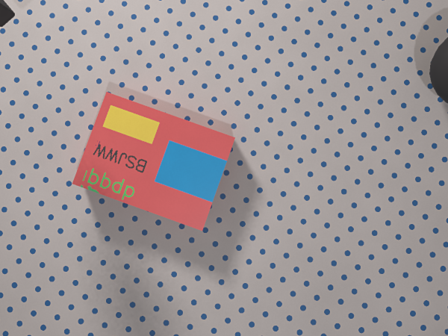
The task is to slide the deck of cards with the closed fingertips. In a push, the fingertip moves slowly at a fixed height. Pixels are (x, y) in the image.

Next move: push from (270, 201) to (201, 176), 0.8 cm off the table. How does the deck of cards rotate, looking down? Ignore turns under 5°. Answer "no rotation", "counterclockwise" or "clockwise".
no rotation

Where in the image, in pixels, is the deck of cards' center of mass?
(156, 160)

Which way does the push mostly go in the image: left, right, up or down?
left
